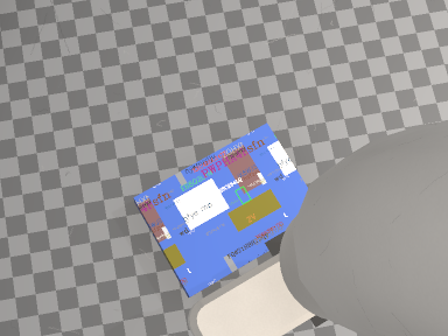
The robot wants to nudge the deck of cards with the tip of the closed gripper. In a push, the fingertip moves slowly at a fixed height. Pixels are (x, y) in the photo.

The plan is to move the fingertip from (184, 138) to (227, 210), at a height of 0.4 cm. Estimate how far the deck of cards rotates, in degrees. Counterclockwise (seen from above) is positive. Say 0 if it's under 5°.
0
